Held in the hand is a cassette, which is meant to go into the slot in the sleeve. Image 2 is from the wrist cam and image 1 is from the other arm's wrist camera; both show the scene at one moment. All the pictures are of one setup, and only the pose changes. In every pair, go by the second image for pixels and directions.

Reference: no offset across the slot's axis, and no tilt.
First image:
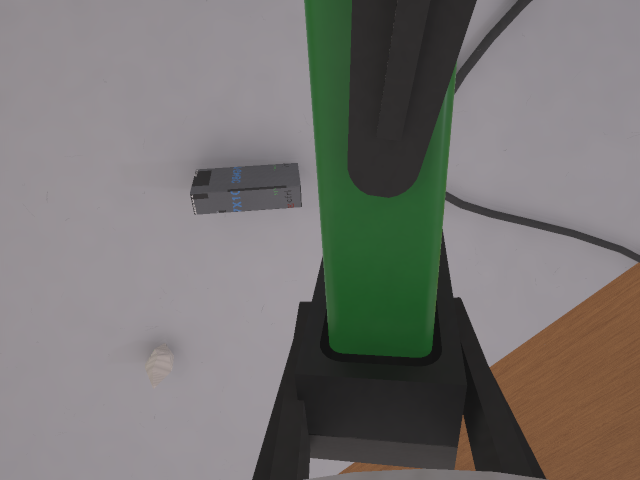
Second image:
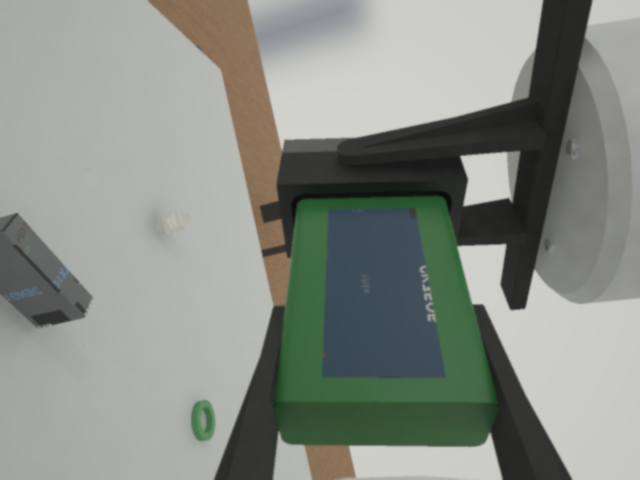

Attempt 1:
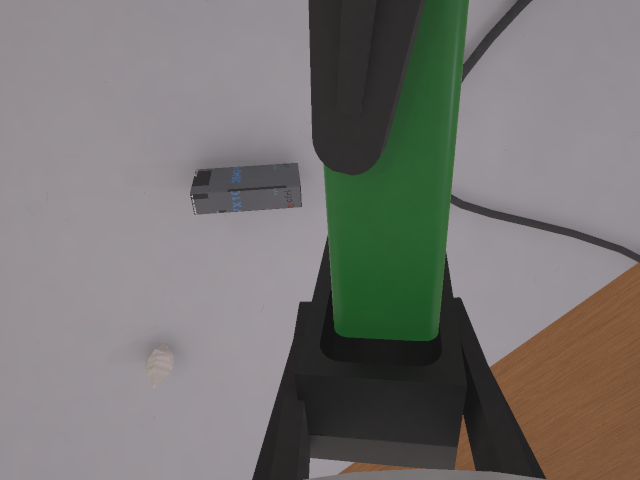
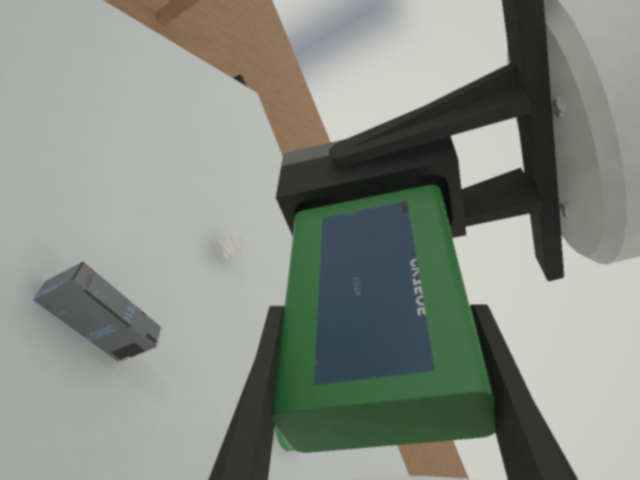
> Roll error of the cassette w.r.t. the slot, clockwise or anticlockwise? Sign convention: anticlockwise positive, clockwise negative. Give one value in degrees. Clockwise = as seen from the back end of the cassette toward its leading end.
0
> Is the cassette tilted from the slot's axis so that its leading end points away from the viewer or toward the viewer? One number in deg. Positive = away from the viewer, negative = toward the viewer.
0
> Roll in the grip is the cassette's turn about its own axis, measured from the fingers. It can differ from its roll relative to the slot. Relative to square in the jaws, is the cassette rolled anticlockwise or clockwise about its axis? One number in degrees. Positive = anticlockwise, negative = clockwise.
13
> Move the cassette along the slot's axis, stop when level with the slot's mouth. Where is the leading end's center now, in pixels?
[369, 215]
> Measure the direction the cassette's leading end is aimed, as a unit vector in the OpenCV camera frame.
[0.04, -0.68, 0.73]
